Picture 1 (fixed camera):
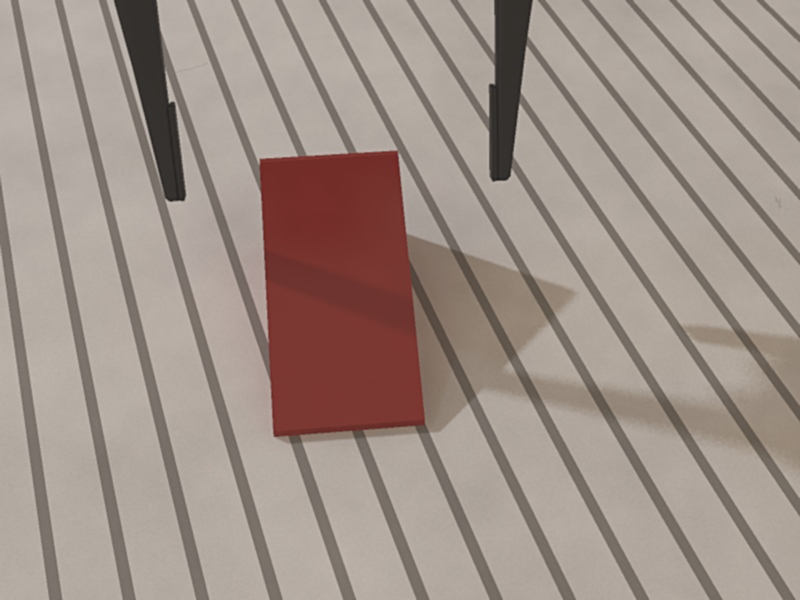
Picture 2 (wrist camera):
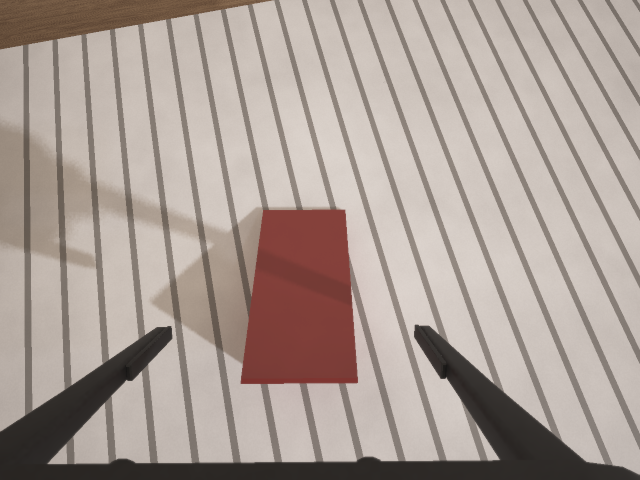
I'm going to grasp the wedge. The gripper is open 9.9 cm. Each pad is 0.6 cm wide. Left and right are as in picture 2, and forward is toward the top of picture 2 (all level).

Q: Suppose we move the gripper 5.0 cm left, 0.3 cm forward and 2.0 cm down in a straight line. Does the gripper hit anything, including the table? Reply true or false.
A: true
